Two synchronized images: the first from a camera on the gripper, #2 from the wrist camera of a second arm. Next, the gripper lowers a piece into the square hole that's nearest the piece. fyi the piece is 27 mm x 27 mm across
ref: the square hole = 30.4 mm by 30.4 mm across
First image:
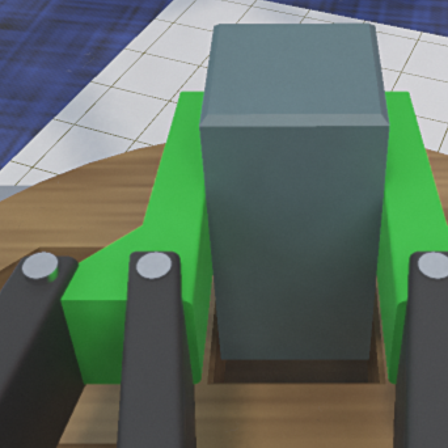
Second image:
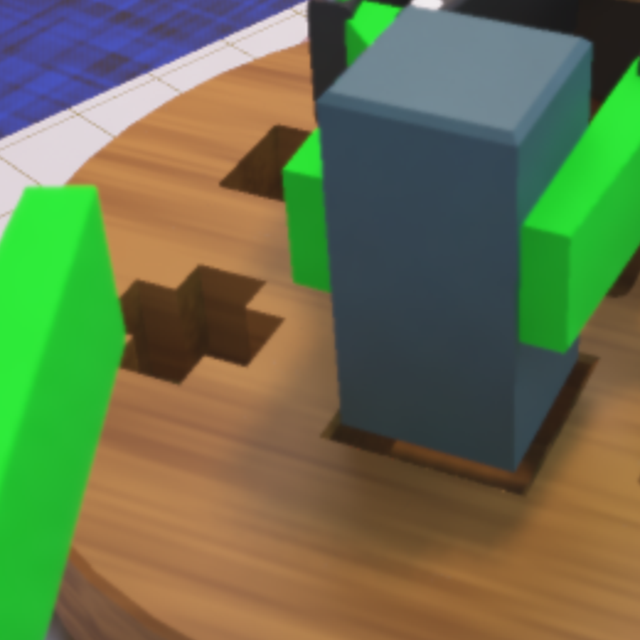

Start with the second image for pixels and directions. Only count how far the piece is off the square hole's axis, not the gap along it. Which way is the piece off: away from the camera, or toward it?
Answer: toward
